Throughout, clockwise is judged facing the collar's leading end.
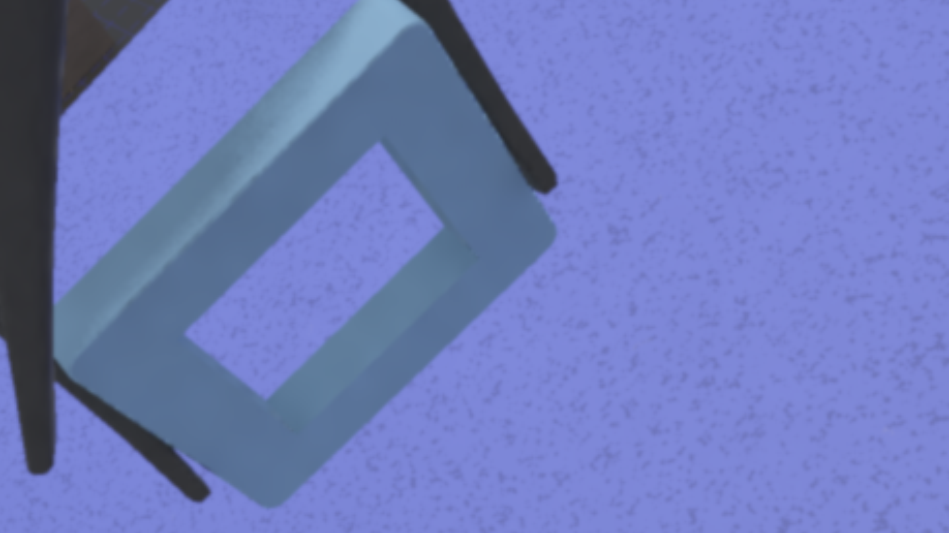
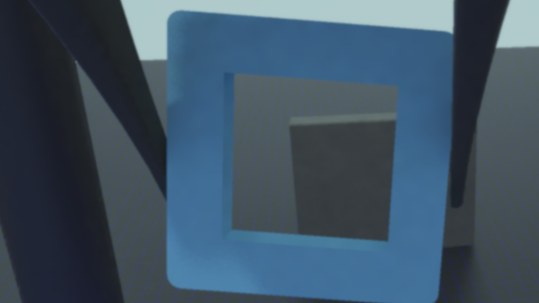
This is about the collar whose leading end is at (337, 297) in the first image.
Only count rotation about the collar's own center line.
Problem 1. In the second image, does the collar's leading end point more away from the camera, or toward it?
away
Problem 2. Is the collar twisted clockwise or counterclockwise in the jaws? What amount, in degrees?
counterclockwise, 4°
